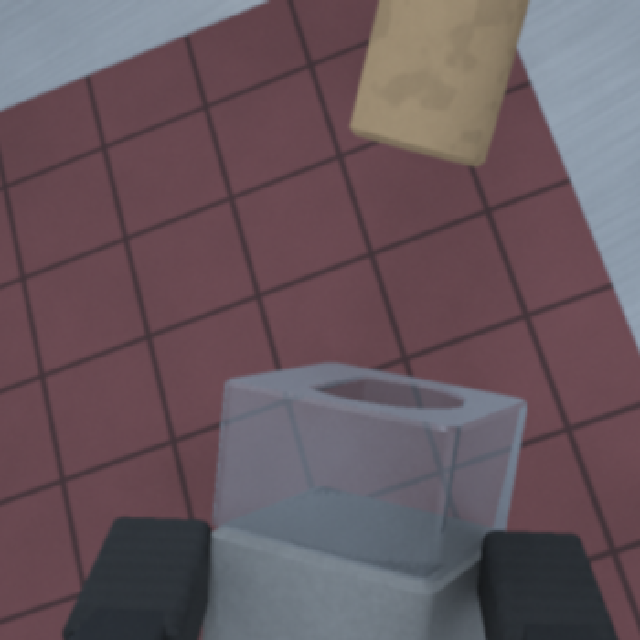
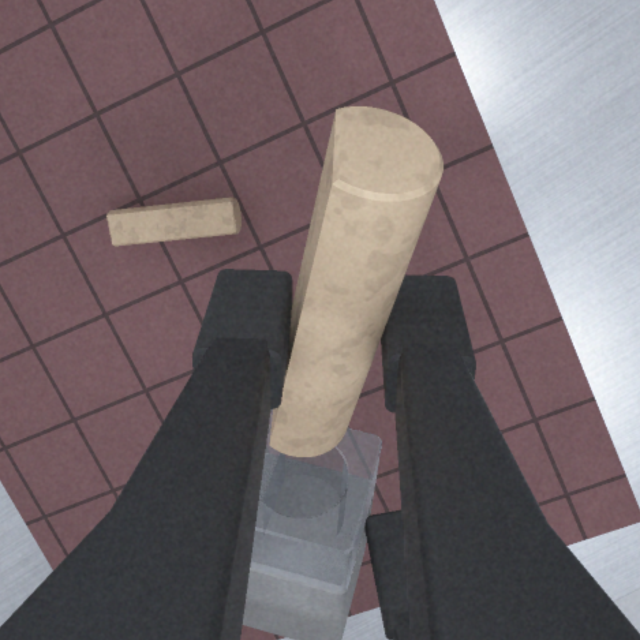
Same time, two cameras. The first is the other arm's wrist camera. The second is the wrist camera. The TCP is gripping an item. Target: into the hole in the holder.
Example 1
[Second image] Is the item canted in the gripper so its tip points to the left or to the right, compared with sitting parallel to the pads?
Left
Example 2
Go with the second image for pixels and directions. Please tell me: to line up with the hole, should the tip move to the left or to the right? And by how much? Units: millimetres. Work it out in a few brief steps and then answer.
Tip at (300, 415), hole at (301, 474)
Gap along the axis ≈ 22.2 mm
Pushed straight in, it lands at (297, 495)
Its miss has a component of 3.2 px to the left
Scale that way ≈ 5.98 px/mm
Offset = 3.2 / 5.98 = 0.5 mm
Answer: 0.5 mm right
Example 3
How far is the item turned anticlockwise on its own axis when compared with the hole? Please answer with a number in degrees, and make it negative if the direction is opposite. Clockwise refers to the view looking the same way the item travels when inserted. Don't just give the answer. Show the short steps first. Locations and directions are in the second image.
Across its tip, its midline runs from (265, 411) to (334, 419)
Matched to the hole, that would run from (267, 404) to (332, 426)
So it's rolled about 14° anticlockwise
Answer: 14
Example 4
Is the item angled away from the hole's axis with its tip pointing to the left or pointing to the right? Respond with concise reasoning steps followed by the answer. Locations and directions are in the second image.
Tip at (300, 415)
50 mm back along its center line: (375, 148)
If it were straight, that would be at (308, 120)
The difference has a component of 66.6 px to the right
At about 10.03 px/mm, that's 66.6 / 10.03 = 6.6 mm
Its rear end leans asin(6.6 / 50) = 8° that way, so its tip points to the left
Answer: Left
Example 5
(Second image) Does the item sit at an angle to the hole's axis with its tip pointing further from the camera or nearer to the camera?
Further
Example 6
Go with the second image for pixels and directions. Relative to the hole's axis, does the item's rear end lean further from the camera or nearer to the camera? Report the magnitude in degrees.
4° nearer
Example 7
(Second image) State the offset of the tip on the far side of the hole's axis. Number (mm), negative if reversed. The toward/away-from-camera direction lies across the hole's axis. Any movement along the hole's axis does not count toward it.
-4.0
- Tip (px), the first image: (405, 146)
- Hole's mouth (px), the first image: (384, 390)
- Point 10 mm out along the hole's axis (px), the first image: (398, 286)
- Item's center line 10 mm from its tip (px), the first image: (436, 24)
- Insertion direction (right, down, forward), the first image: [-0.13, 0.95, 0.29]
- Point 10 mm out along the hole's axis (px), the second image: (302, 440)
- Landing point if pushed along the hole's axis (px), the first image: (373, 395)
